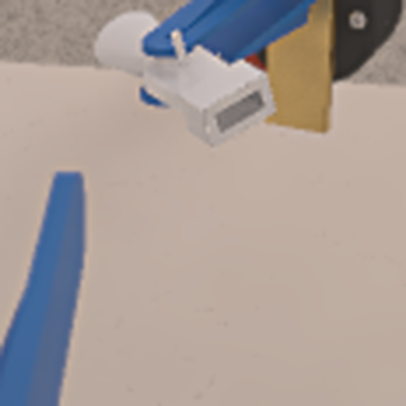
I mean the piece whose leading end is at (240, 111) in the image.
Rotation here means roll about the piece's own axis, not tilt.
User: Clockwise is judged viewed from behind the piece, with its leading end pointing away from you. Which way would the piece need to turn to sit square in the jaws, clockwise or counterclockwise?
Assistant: Counterclockwise
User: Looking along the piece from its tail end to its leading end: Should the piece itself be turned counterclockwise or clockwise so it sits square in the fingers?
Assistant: Counterclockwise
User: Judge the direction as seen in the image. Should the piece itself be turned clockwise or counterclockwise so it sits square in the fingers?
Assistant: Clockwise
